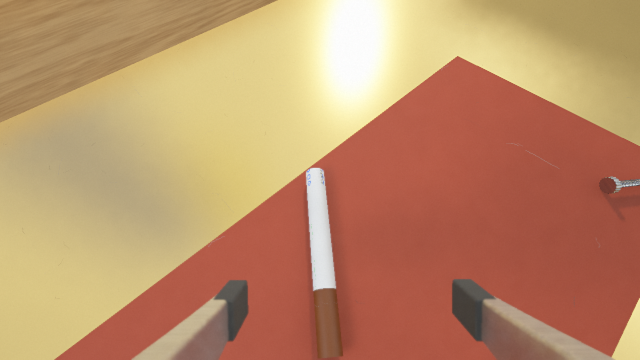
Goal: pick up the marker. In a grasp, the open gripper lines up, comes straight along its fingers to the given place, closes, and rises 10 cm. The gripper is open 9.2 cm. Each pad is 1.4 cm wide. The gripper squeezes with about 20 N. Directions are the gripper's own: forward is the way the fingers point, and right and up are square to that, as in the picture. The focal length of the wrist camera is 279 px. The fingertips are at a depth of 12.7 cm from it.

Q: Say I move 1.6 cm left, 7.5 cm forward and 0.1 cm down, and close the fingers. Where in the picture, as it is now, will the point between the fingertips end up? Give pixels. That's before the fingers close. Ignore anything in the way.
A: (318, 249)

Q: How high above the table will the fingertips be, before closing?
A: 1.9 cm

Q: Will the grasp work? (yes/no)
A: no

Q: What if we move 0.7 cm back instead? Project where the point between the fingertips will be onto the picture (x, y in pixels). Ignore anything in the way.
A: (350, 304)

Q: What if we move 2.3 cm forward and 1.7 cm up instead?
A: (345, 246)

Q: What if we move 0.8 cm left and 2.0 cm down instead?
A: (332, 339)
